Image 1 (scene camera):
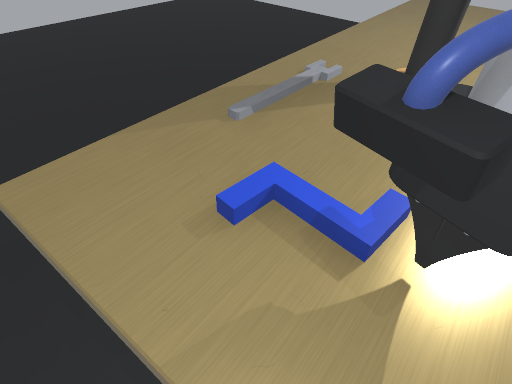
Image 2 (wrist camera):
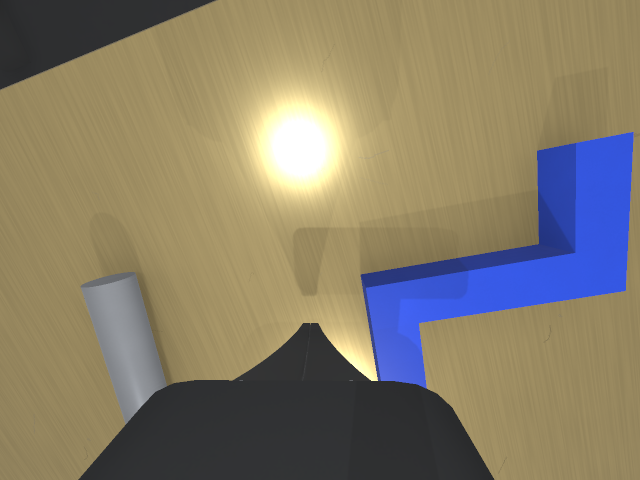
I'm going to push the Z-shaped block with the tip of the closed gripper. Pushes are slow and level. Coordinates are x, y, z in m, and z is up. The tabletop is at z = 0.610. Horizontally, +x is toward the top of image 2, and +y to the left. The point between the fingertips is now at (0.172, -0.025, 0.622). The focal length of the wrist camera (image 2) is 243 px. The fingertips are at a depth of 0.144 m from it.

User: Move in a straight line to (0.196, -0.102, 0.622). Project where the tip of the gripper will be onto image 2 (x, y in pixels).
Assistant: (446, 290)

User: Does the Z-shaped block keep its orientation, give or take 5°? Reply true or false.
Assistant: true
